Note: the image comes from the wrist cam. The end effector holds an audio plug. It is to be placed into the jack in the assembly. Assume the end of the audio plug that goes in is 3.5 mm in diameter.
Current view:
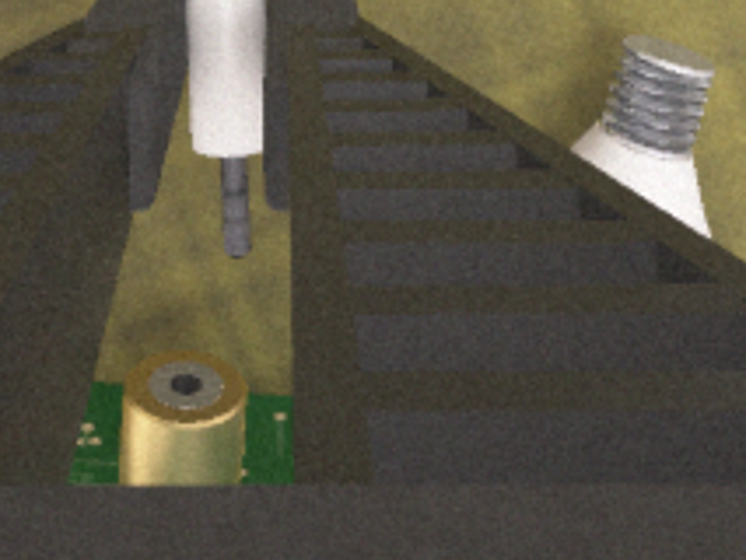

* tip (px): (238, 254)
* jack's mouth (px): (185, 384)
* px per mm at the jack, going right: 8.2
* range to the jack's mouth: 16.7 cm
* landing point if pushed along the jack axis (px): (231, 349)
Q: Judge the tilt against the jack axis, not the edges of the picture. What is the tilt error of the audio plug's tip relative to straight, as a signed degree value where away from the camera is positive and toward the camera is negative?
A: -7°
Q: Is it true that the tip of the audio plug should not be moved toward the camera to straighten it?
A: Yes
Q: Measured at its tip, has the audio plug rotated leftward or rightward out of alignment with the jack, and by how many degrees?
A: Rightward, 7°
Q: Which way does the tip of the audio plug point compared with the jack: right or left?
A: Right
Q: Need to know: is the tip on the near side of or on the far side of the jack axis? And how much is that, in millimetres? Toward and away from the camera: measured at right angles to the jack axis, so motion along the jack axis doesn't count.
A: 7.9 mm to the far side
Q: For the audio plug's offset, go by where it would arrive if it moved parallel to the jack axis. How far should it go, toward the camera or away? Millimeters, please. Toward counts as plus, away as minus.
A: +7.9 mm
